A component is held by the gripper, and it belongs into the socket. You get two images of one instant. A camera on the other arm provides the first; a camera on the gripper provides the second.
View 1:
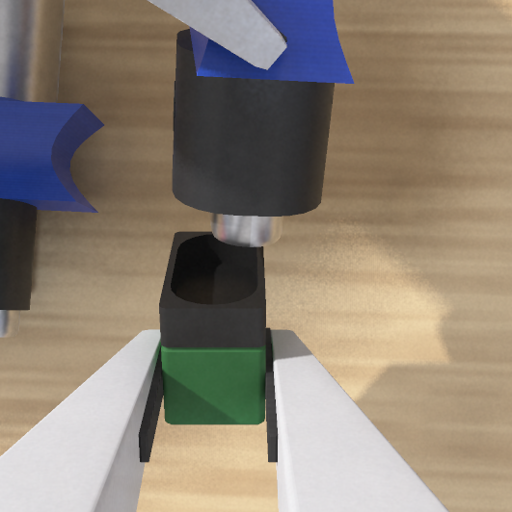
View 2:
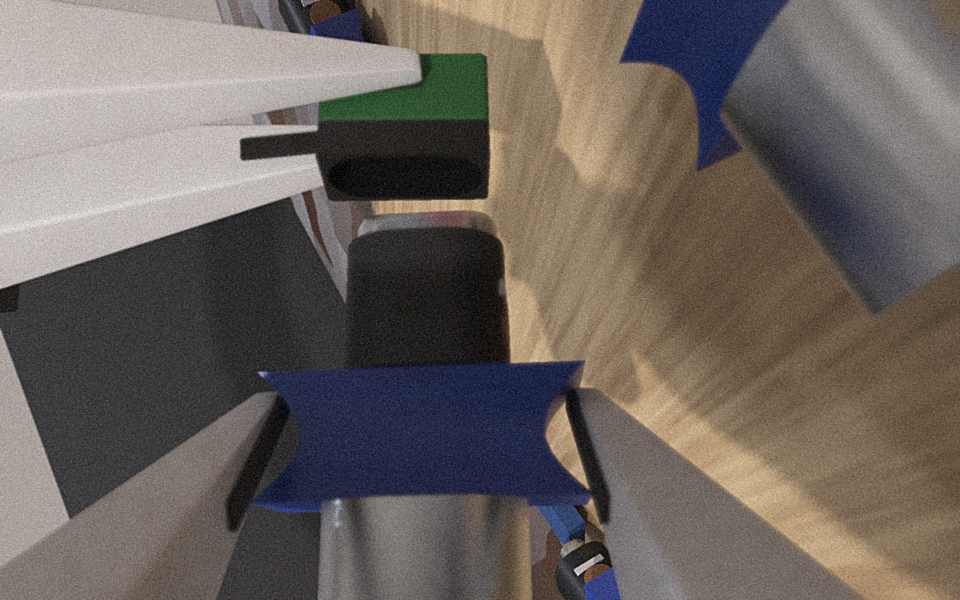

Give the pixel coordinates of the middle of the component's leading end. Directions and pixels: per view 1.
(242, 217)
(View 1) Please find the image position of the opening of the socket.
(215, 265)
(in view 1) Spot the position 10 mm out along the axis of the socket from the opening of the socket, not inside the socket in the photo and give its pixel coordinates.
(214, 215)
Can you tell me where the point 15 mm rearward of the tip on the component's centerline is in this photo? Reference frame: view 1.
(248, 139)
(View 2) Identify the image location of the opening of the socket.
(405, 178)
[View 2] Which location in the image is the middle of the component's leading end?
(427, 224)
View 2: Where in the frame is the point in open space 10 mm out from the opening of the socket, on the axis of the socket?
(405, 222)
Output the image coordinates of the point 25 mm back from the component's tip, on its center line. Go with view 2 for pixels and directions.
(427, 344)
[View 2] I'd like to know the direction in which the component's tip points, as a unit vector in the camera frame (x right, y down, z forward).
[-0.02, -0.95, 0.32]
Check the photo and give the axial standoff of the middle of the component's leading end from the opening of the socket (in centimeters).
0.8
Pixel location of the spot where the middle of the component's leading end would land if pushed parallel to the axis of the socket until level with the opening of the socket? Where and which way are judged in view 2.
(427, 190)
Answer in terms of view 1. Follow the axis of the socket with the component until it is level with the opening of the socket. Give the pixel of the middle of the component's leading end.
(242, 256)
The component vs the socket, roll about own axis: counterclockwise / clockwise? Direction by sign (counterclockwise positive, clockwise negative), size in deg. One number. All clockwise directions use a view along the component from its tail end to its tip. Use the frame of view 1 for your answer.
5
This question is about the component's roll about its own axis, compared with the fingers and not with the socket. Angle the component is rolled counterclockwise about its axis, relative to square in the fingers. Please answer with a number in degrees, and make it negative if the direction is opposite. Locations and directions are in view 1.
5
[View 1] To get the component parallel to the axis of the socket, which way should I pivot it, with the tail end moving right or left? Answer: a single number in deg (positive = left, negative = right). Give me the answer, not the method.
4
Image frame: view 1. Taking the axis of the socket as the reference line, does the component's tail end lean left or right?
right
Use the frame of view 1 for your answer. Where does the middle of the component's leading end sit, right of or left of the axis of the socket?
right
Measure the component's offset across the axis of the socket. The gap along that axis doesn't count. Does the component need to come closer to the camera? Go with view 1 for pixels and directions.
Yes.
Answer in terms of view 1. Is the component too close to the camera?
No.
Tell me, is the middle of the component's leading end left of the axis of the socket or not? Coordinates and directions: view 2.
no
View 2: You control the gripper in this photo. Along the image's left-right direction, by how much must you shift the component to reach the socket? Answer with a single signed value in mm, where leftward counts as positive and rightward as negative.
+4 mm
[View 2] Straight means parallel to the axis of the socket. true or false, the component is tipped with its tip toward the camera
true
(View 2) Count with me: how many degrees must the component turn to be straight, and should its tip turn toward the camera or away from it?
4 degrees, away from the camera.
